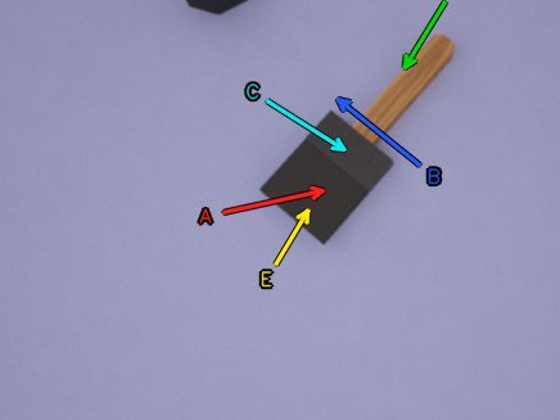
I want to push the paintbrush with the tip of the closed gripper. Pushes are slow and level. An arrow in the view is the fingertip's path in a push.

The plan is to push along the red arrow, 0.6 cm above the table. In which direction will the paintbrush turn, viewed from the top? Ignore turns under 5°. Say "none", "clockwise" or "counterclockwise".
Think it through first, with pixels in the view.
The push goes from (224, 212) to (322, 190).
In the view, it goes mostly right.
The center of mass is at (355, 145).
The push's line passes below the center of mass.
Pushing right, below the center of mass, turns it counterclockwise.
Answer: counterclockwise
